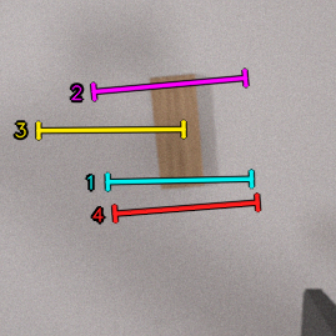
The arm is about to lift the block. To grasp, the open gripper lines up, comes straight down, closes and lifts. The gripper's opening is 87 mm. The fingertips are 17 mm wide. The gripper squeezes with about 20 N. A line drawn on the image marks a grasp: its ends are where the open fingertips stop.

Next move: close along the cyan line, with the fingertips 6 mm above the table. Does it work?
Yes
